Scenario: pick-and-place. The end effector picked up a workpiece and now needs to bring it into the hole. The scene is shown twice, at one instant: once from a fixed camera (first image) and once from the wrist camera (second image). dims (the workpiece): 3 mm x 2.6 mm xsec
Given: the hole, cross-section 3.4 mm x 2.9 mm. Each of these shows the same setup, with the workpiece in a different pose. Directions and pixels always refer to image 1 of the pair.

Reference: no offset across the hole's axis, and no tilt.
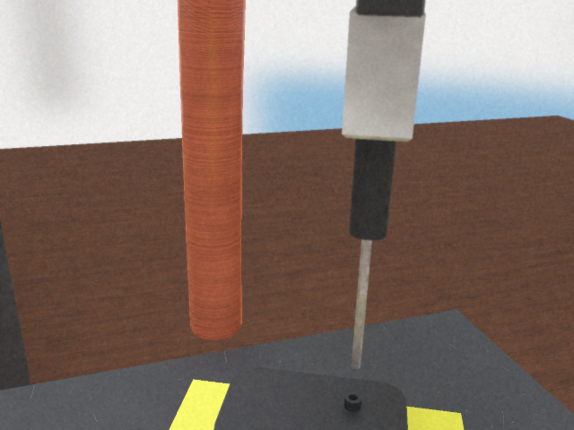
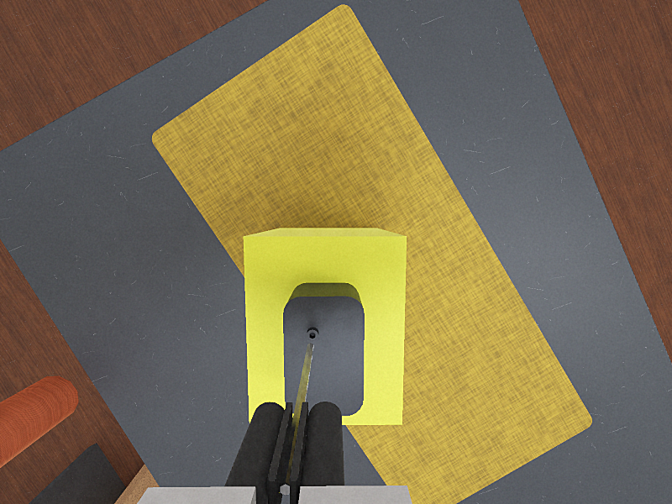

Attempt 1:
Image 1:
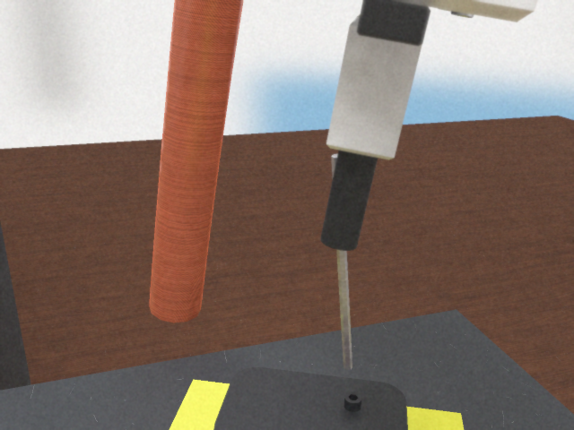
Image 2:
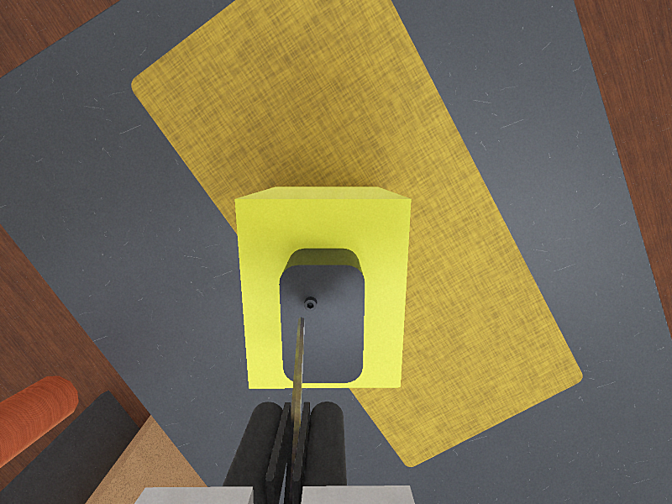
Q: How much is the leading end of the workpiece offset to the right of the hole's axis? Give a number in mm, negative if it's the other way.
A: -3
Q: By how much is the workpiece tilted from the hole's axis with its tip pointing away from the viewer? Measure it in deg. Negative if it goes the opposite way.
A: +3.1
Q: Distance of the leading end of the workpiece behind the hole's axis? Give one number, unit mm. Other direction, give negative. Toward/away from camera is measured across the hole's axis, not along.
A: +3
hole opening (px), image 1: (353, 397)
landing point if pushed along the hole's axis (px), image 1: (346, 390)

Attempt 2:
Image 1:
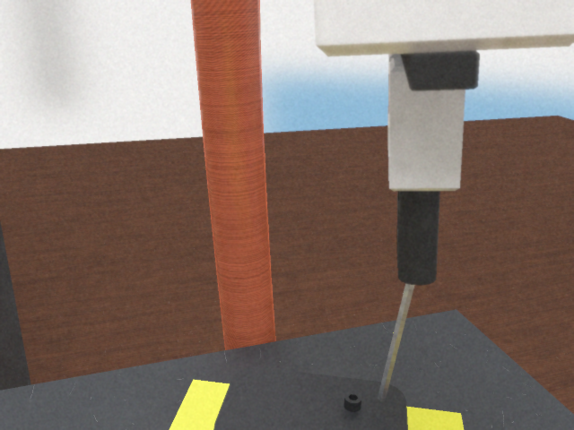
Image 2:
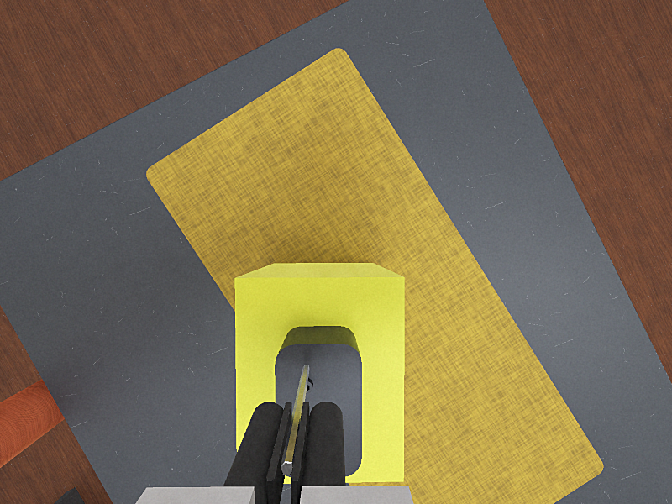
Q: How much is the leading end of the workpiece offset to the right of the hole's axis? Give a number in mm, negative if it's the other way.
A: +9
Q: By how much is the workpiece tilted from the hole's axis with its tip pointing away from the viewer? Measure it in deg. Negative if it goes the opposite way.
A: +0.8
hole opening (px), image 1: (353, 397)
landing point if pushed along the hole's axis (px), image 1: (381, 401)
